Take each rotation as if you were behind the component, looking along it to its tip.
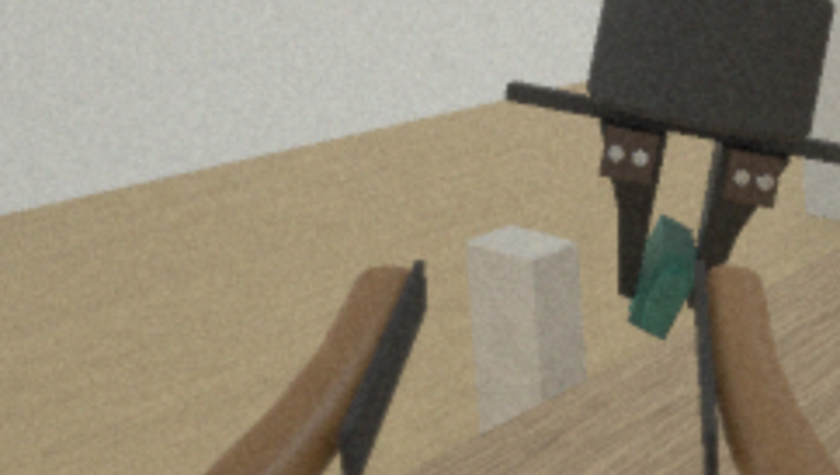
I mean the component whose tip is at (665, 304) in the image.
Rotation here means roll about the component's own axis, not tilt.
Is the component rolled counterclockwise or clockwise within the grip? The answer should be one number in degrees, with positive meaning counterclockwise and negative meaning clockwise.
16

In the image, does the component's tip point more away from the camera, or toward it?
toward

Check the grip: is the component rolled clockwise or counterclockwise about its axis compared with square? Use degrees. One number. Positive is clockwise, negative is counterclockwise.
-16
